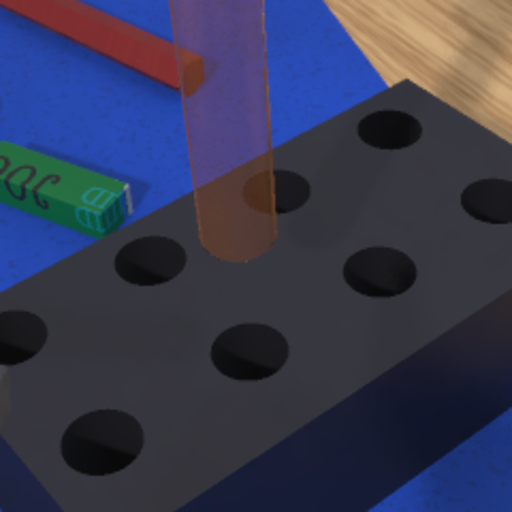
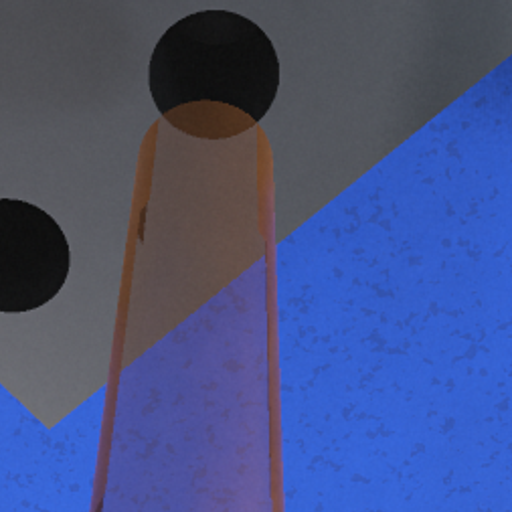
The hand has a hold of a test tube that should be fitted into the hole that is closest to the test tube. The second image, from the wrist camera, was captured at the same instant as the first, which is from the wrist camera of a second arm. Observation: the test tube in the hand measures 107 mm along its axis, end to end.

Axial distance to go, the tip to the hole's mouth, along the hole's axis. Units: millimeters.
34.4 mm

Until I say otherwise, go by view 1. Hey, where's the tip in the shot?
[238, 236]

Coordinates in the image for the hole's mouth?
[249, 351]

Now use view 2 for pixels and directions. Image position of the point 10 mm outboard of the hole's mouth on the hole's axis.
[212, 98]

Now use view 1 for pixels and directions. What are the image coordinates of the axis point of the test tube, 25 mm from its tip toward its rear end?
[229, 143]

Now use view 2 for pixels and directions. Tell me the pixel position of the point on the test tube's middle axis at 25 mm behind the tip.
[200, 260]

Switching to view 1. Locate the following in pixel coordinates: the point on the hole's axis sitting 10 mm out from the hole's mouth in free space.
[247, 320]

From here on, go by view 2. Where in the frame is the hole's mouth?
[213, 75]

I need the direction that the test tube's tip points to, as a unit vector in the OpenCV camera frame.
[0.08, -0.57, 0.82]

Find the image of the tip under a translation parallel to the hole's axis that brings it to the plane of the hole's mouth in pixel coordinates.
[210, 75]

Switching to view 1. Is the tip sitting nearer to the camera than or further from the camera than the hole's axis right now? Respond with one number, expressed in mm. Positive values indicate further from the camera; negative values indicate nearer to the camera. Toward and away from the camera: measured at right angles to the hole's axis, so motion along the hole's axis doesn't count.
0.1

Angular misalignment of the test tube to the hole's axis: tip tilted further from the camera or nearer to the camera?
Further

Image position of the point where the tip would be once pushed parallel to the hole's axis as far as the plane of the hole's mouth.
[247, 351]

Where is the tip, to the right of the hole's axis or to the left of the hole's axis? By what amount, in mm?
0.5 mm left

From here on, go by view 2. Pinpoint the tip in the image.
[205, 161]
